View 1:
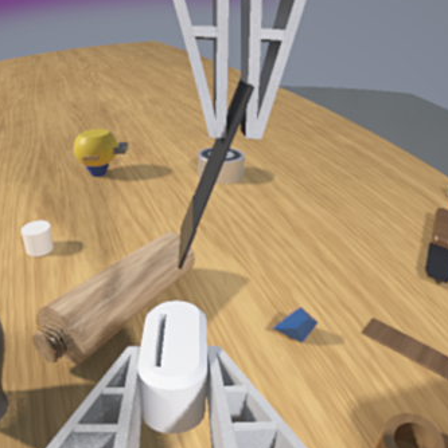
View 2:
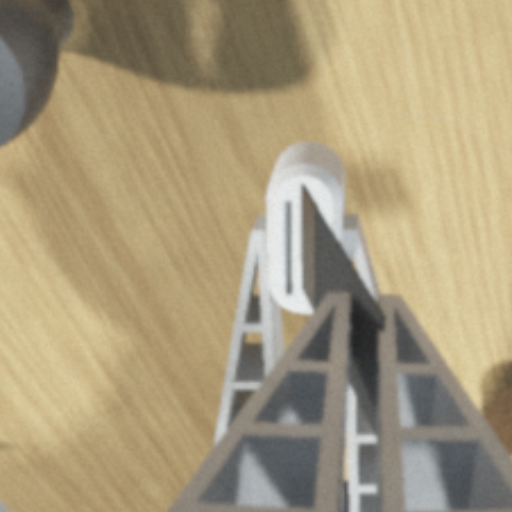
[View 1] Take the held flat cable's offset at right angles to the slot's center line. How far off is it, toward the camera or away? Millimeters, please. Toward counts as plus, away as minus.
-11.9 mm
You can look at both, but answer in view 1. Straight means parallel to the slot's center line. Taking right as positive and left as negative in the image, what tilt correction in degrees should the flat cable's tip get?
19°
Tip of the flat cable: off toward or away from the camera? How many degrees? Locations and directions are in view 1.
Away, 4°
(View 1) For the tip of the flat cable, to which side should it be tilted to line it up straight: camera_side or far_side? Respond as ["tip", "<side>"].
["tip", "camera_side"]
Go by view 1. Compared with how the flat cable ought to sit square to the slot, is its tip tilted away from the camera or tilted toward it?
Away from the camera
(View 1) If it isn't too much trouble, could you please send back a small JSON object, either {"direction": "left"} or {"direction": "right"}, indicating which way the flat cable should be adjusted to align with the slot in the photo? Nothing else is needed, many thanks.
{"direction": "left"}
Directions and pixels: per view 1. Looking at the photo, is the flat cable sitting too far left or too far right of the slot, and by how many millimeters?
Too far right, 5.4 mm
